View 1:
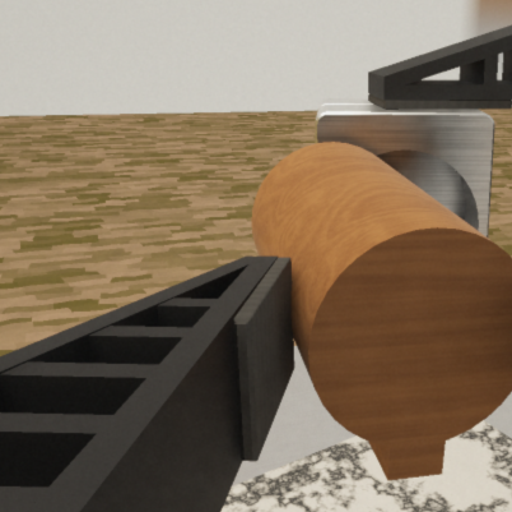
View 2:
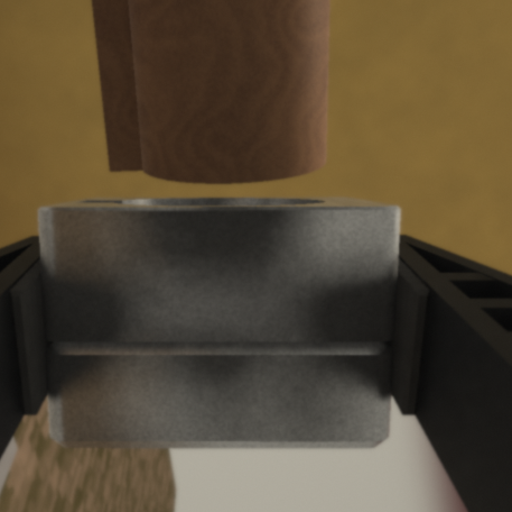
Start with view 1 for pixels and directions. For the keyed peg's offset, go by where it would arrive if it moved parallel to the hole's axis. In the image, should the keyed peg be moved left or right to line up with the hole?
Right
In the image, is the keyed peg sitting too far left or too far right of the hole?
Left
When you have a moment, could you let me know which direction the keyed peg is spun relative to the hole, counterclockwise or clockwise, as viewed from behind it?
Clockwise
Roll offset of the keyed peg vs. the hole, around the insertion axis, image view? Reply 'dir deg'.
cw 3
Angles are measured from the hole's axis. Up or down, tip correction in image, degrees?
Down 2°
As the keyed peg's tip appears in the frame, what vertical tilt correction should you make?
Tip tilted down
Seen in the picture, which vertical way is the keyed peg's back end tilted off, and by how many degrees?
Down, 2°
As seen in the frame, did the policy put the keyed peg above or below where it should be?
Above
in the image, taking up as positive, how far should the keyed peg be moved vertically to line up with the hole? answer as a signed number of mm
-2.8 mm
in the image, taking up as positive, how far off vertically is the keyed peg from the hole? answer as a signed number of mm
+2.8 mm
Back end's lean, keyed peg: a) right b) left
a
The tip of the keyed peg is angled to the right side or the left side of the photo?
It is angled to the left side.
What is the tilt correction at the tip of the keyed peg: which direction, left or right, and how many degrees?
Right, 12°
